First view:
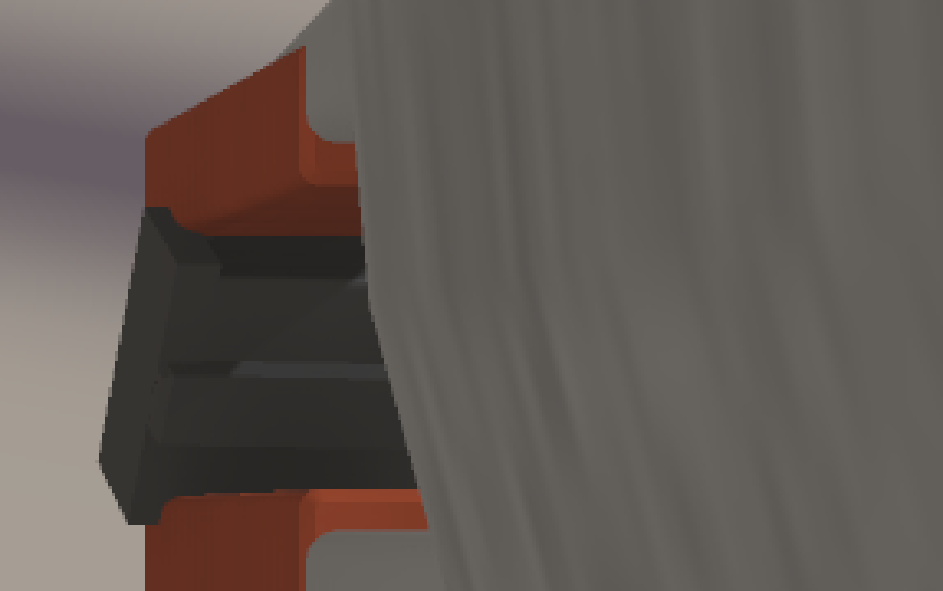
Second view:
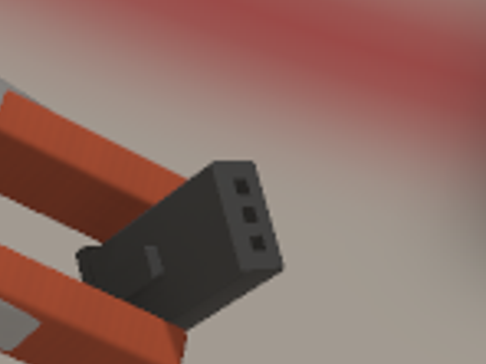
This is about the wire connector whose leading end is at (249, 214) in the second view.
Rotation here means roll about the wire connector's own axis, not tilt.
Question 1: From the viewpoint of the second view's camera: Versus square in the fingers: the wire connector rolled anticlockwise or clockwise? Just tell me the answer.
anticlockwise
